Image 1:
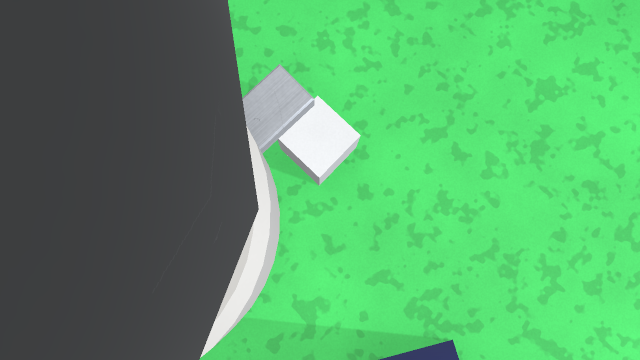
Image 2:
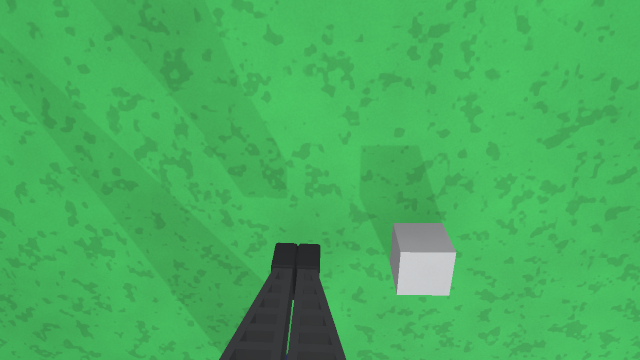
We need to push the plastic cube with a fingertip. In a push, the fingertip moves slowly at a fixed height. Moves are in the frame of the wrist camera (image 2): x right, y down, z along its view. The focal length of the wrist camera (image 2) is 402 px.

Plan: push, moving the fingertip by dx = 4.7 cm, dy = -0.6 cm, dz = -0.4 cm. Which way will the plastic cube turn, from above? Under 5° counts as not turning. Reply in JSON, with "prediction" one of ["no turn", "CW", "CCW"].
{"prediction": "CW"}

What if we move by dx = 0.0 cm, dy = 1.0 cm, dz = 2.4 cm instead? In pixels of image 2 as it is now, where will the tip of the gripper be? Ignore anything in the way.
(300, 271)

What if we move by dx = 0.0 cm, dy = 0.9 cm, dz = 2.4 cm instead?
(300, 268)

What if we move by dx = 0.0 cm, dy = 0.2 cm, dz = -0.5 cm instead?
(297, 266)
